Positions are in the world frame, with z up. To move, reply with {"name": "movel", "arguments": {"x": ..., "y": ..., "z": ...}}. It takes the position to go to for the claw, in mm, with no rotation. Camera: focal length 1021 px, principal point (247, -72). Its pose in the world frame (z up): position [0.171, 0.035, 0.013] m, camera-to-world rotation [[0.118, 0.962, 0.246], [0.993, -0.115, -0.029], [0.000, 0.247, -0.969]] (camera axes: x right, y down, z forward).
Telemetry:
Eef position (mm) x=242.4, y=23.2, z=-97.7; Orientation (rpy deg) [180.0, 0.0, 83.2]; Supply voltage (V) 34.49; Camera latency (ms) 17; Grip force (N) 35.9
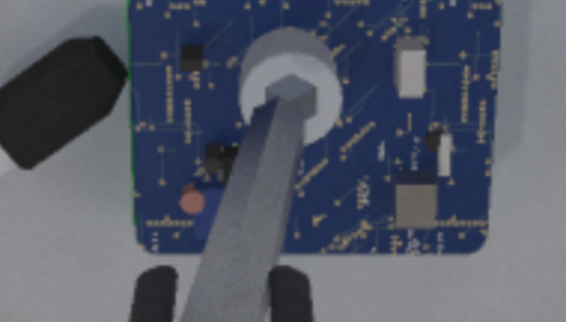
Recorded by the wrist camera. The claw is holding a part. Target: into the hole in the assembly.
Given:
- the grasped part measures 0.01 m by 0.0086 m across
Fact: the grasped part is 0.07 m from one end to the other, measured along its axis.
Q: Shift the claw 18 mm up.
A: {"name": "movel", "arguments": {"x": 242.4, "y": 23.2, "z": -79.7}}
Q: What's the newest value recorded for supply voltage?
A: 34.49 V
